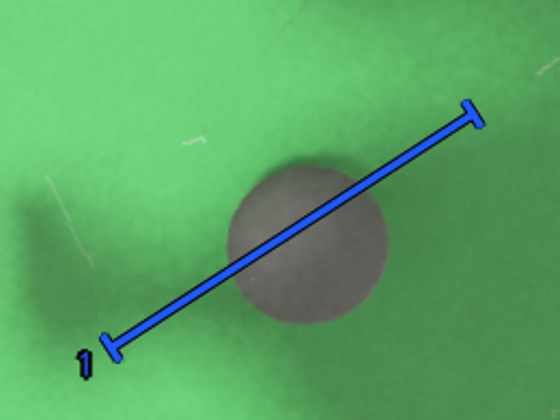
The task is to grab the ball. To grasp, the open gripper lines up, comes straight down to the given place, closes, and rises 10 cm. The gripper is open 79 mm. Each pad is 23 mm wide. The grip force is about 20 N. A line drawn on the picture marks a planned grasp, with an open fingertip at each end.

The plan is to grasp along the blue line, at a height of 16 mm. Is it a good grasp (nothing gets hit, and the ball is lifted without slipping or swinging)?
Yes.
